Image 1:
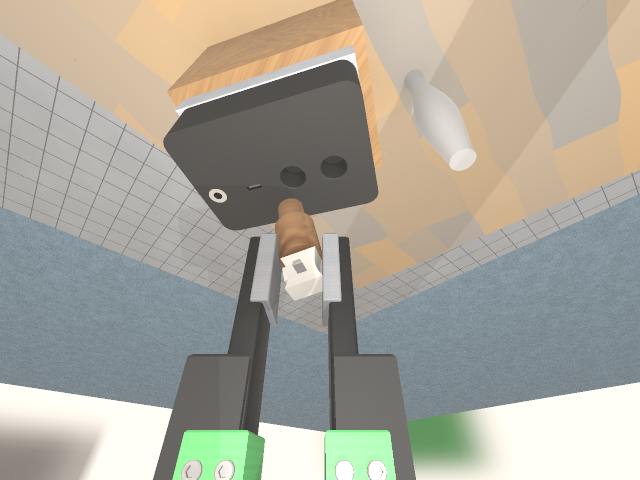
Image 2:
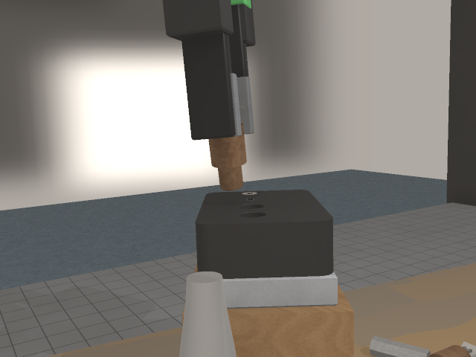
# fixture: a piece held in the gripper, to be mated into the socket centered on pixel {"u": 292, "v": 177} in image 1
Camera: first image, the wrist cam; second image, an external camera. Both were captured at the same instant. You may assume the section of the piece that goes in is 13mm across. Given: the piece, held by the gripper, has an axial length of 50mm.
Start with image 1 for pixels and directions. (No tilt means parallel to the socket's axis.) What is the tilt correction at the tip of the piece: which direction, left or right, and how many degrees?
Right, 12.2°
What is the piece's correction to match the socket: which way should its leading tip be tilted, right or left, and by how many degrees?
Right, 12.2 degrees
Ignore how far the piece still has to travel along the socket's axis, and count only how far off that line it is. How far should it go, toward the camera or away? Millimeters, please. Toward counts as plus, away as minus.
+11 mm
